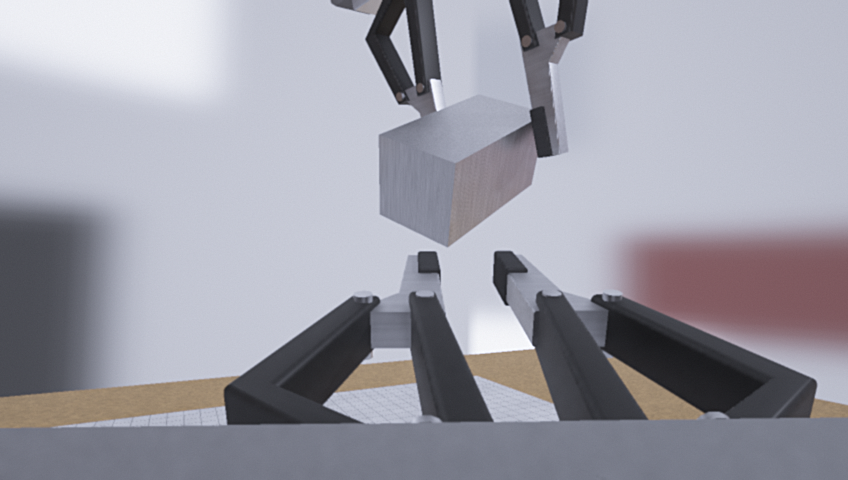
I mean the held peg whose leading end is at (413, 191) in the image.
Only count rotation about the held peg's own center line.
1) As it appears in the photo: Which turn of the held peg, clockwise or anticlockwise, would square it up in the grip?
Anticlockwise

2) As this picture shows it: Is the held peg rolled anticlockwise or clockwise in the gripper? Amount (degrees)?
Clockwise, 30°

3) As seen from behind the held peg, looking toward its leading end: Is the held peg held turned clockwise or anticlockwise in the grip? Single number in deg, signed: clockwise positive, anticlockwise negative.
-30
